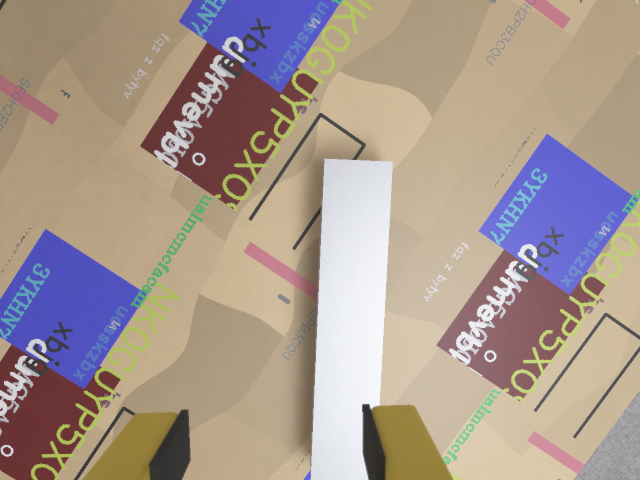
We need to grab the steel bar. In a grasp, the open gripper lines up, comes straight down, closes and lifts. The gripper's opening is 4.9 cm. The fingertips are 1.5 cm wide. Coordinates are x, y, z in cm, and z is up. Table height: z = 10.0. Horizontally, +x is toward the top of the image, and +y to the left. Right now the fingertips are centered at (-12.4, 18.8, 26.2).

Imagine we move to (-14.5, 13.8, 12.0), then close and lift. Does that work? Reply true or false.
false

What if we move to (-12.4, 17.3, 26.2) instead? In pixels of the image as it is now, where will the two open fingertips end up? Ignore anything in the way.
(245, 433) and (416, 428)

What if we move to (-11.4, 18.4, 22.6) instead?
(227, 356) and (363, 352)

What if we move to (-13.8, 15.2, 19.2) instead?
(315, 384) and (426, 381)

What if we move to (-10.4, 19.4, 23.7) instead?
(189, 341) and (336, 337)
